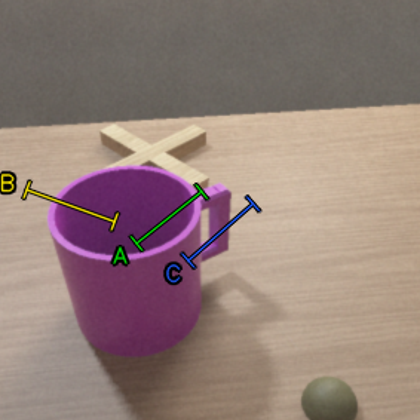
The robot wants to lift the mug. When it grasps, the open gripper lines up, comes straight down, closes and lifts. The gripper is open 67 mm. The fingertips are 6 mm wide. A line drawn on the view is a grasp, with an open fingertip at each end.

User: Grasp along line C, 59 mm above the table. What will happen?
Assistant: A finger hits the mug on the way in.
